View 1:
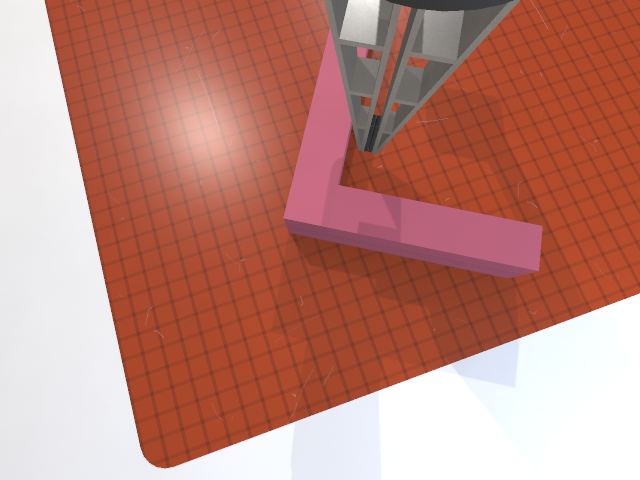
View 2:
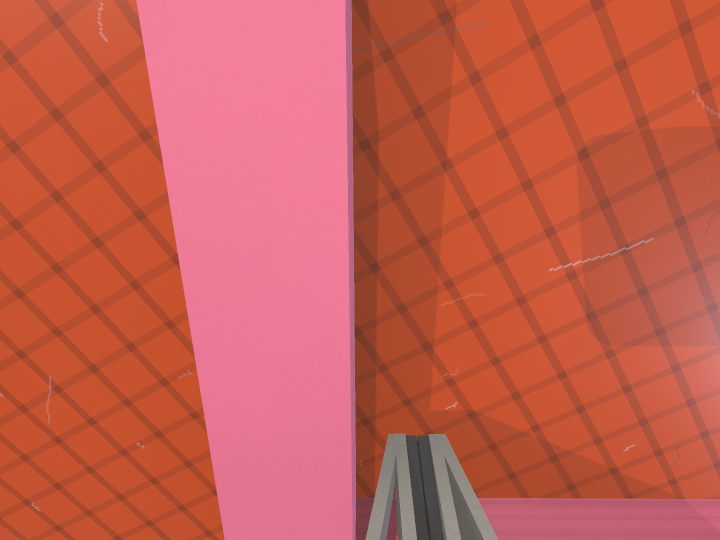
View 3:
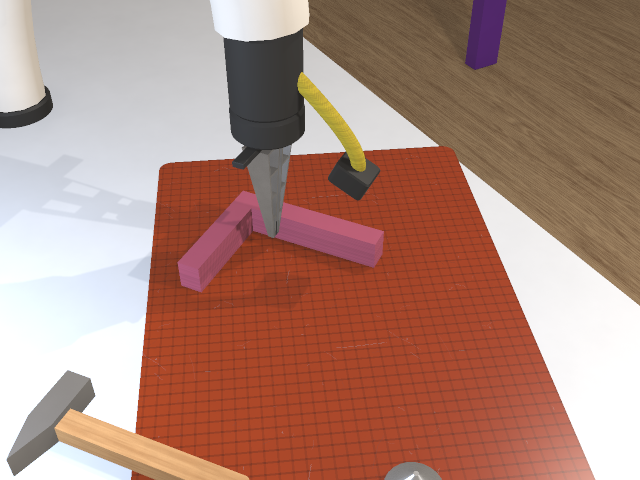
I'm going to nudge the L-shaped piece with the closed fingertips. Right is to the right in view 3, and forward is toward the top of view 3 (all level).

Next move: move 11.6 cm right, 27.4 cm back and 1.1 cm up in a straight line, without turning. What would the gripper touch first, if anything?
Nothing
